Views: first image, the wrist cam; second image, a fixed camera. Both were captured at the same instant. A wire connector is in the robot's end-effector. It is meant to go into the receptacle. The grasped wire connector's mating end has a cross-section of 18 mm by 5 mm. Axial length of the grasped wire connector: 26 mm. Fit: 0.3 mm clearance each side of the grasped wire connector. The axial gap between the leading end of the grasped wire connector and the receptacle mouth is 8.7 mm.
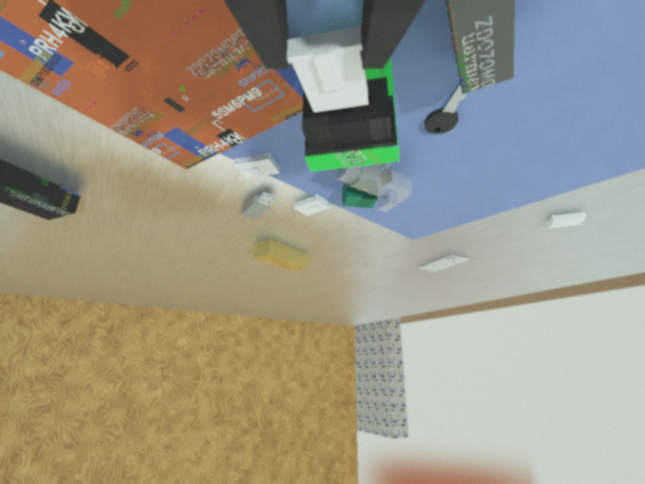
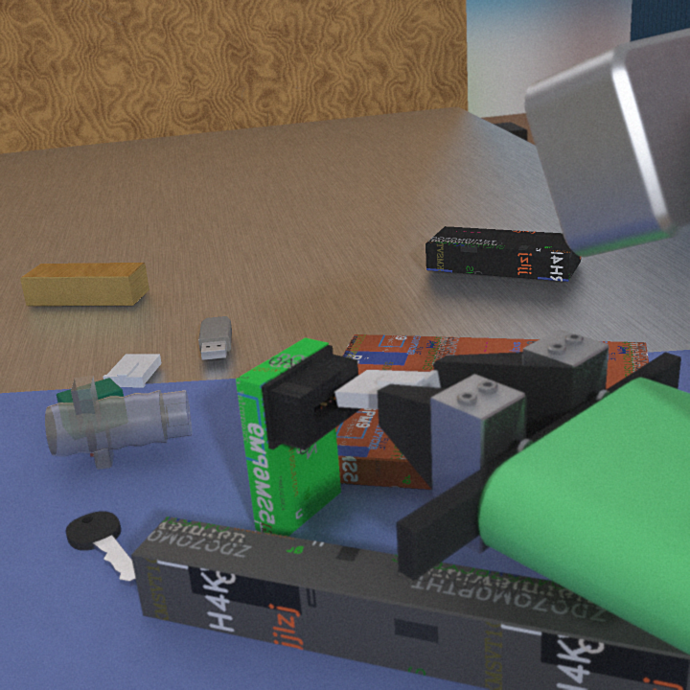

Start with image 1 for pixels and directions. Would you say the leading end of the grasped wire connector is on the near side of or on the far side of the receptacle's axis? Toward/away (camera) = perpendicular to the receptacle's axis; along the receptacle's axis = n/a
Near side

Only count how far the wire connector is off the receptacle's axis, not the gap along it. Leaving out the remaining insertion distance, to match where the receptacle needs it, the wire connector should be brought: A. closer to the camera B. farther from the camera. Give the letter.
B

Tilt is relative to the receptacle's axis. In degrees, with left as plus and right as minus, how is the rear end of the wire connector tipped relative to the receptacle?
+2.0°

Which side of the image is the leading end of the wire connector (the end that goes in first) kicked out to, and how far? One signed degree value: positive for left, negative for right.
-2.0°

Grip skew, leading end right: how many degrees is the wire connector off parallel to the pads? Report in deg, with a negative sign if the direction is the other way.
12.4

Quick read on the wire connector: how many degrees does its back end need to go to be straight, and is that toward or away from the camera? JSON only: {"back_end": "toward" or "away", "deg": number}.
{"back_end": "away", "deg": 9.9}
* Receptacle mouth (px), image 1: (344, 102)
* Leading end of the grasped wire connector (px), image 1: (340, 102)
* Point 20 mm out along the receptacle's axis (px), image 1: (334, 55)
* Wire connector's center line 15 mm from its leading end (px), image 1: (331, 71)
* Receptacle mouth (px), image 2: (332, 403)
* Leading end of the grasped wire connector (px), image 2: (352, 387)
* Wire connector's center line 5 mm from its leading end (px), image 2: (365, 388)
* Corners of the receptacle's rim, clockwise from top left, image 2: (314, 408), (347, 384), (349, 399), (315, 423)
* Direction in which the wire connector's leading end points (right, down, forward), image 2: [-0.80, -0.01, 0.60]
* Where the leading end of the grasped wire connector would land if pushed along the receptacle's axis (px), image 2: (330, 382)
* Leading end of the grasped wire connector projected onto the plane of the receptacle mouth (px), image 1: (344, 119)

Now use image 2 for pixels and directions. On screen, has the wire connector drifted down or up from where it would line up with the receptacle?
Up

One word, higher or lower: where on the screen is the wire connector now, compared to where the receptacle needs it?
higher

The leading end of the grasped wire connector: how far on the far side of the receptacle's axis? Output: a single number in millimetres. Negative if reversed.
-4
